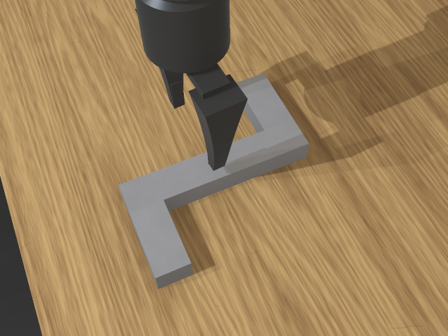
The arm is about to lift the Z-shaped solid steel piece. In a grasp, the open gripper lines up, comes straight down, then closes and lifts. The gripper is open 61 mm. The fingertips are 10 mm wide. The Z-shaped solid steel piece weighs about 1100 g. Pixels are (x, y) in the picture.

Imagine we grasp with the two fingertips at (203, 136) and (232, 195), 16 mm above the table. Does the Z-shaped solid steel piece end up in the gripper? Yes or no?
Yes
